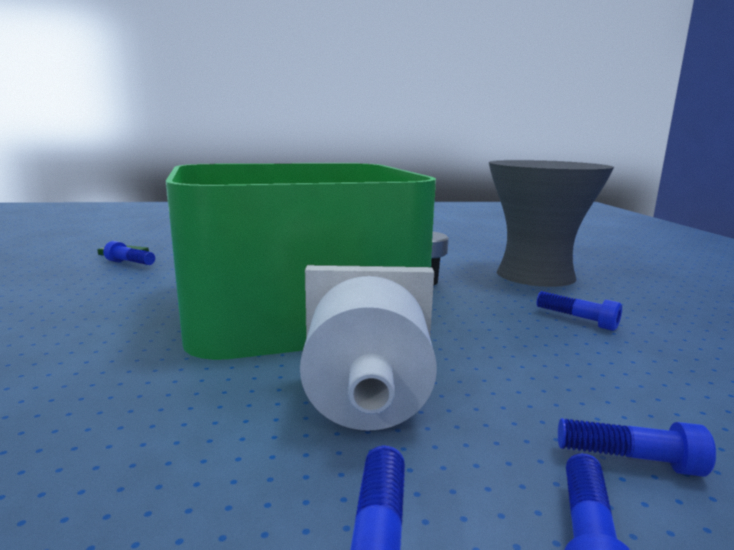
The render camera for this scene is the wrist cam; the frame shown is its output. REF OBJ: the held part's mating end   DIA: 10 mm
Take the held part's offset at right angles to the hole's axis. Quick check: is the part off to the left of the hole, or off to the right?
It's off to the right.
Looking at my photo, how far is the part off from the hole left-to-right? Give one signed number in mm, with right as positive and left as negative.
+3 mm
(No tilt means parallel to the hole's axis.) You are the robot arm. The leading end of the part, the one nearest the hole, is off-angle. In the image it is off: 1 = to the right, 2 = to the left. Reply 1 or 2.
1
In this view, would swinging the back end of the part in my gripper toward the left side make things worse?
Yes
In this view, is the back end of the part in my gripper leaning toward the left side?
Yes
